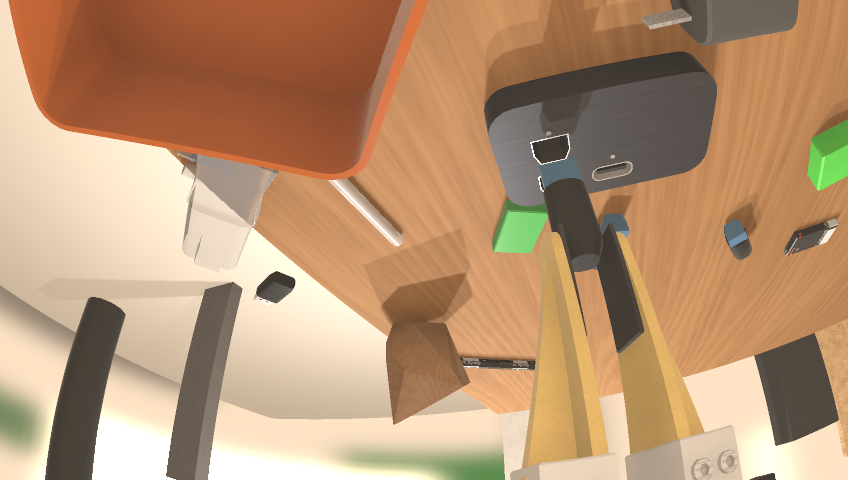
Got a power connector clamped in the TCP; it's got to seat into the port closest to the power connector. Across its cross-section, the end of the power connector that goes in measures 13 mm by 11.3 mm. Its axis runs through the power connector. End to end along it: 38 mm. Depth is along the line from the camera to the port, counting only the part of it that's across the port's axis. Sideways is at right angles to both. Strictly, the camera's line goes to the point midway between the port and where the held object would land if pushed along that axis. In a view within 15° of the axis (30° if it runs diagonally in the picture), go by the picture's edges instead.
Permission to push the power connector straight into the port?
Yes. It's lined up and straight, so slide it straight in.
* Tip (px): (558,171)
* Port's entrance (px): (551,150)
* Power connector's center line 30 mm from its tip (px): (578,240)
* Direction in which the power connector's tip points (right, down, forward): [0.00, -0.81, 0.59]
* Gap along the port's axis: 11.5 mm
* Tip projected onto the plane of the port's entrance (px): (551,150)
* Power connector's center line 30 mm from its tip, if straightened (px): (578,240)
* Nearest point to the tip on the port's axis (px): (558,171)
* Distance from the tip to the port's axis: 0.1 mm
